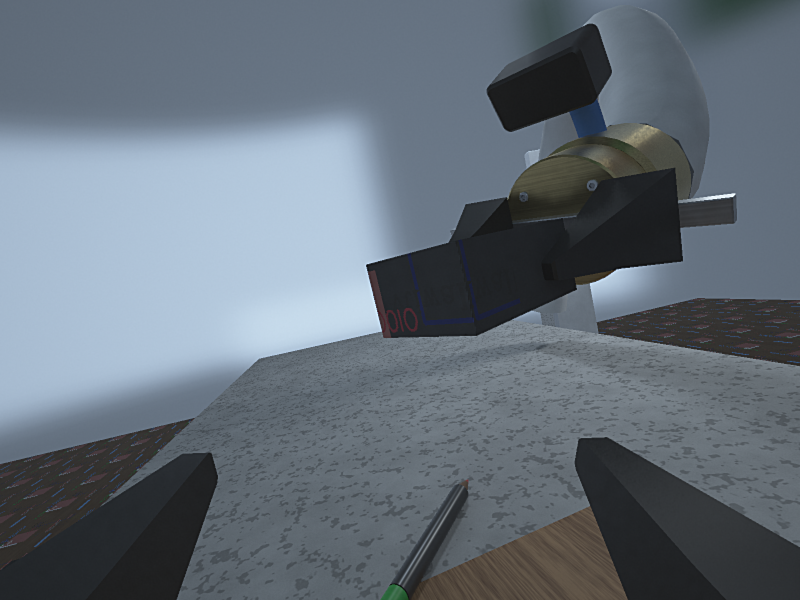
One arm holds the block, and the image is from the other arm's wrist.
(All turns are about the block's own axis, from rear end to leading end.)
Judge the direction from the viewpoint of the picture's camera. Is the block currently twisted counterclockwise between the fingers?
yes
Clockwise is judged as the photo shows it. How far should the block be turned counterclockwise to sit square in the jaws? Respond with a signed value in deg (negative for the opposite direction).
-7.3
